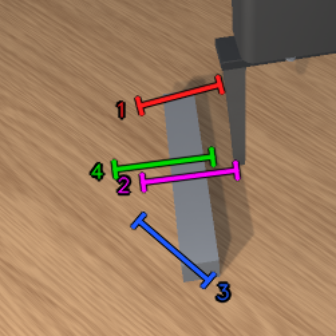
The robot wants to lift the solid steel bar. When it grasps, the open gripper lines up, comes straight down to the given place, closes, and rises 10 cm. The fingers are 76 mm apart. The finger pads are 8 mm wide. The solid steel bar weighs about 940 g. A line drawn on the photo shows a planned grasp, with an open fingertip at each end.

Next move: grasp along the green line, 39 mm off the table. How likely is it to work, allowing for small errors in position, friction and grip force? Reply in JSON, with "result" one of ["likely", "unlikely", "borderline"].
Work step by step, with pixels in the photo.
Open fingertips: [115, 169] and [212, 156]
Way in: clear.
Between the pads: nothing. They close 13 mm short of it.
Answer: {"result": "unlikely"}
